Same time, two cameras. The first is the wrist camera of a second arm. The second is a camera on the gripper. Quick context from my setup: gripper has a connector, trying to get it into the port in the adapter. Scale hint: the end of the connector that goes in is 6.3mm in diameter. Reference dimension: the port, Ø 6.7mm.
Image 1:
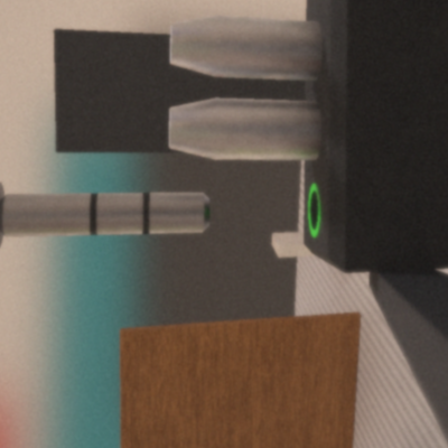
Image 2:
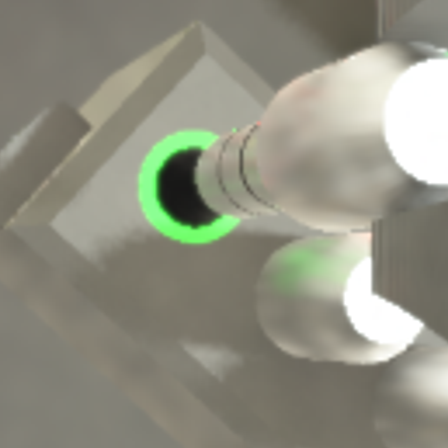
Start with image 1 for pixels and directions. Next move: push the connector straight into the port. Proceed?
Yes. It's lined up and straight, so slide it straight in.
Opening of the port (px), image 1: [314, 210]
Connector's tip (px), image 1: [208, 212]
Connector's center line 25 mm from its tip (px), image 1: [36, 214]
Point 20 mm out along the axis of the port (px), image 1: [190, 212]
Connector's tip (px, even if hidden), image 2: [236, 176]
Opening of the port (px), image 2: [194, 187]
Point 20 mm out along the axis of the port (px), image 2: [245, 174]
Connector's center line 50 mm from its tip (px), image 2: [426, 126]
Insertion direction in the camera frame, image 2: [-0.26, 0.01, 0.97]
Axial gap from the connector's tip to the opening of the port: 17.2 mm
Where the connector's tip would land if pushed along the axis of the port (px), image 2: [193, 187]
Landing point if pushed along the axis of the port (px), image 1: [314, 210]
